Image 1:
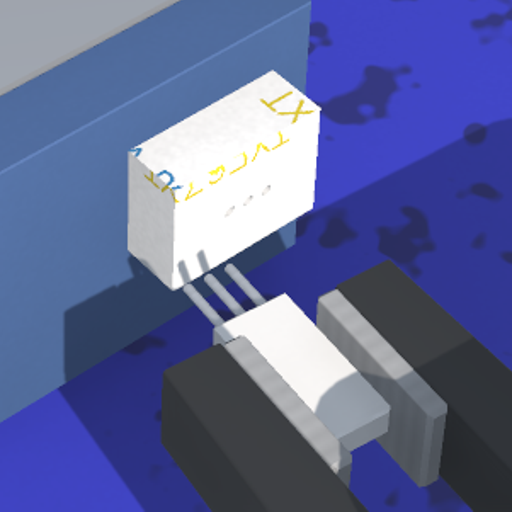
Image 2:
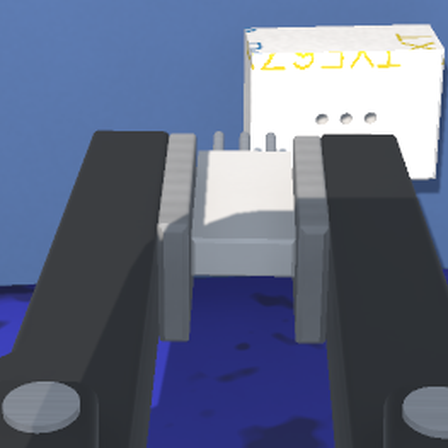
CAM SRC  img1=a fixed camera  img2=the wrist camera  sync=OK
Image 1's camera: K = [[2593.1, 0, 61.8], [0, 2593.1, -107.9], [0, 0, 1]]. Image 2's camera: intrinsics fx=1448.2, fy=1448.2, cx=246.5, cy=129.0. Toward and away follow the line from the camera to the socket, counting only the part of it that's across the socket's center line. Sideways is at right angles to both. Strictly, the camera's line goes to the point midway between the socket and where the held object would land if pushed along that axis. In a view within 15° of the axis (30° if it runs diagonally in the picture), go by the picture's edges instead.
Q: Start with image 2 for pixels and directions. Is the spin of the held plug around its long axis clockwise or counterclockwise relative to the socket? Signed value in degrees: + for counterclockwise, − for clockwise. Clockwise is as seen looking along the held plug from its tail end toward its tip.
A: 0
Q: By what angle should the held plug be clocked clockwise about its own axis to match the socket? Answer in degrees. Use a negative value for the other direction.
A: 0
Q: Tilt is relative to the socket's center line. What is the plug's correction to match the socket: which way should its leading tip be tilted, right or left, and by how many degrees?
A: Left, 6 degrees
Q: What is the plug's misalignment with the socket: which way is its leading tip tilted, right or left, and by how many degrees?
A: Right, 6 degrees
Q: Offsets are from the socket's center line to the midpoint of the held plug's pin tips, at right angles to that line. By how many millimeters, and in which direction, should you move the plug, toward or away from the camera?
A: 5 mm away from the camera
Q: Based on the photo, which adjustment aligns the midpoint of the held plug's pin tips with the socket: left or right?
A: Right
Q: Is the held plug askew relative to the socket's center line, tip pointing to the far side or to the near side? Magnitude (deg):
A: Far side, 2°
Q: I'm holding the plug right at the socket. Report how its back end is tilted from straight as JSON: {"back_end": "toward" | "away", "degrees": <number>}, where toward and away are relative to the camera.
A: {"back_end": "toward", "degrees": 2}
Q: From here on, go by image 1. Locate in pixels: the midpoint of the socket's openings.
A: [249, 201]
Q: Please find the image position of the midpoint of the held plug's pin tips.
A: [208, 277]
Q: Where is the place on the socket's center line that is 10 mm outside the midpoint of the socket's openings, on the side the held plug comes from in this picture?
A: [313, 256]
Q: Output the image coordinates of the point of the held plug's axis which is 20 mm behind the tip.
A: [326, 407]
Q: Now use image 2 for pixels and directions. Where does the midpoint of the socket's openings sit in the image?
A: [346, 119]
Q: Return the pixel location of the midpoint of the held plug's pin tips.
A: [244, 136]
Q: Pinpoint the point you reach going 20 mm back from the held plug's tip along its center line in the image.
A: [243, 233]
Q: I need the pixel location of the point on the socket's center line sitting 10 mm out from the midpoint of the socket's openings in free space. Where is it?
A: [363, 161]
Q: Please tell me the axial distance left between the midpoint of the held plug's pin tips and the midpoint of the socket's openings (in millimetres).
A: 7 mm
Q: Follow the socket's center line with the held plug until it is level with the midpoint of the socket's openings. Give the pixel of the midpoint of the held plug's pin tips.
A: [238, 109]
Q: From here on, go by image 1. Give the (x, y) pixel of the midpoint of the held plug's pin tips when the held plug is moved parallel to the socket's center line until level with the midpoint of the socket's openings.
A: [166, 240]
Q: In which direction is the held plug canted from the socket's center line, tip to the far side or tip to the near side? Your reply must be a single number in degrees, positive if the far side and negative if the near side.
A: 3
